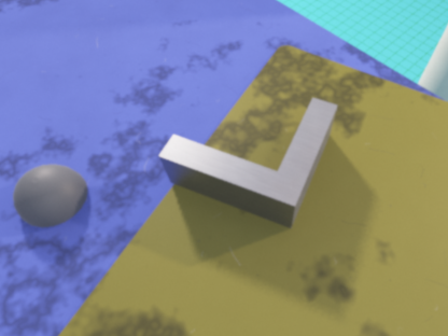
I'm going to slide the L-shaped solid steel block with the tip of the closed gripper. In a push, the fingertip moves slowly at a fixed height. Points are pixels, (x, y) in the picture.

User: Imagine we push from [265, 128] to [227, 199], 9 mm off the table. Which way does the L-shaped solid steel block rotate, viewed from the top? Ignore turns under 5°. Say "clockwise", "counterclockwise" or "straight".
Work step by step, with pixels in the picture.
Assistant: In the picture, it goes mostly down.
The center of mass is at [265, 168]. Projected to the push's height, it's at [265, 174].
The push's line passes left of the center of mass.
Pushing down, left of the center of mass, turns it counterclockwise.
Answer: counterclockwise
